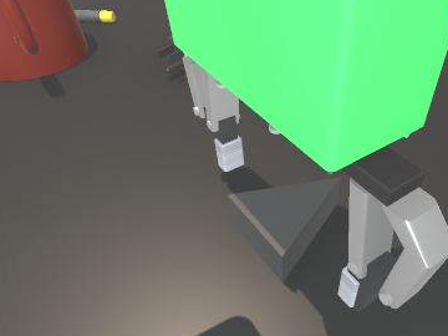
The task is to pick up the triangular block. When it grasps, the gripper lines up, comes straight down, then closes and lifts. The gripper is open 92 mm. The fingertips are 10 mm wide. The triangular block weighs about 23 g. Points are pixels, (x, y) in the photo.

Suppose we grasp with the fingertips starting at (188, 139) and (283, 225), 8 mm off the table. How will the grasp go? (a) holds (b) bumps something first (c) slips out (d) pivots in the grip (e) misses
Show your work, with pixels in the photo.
Way in: a finger hits the triangular block at (286, 223).
Answer: b
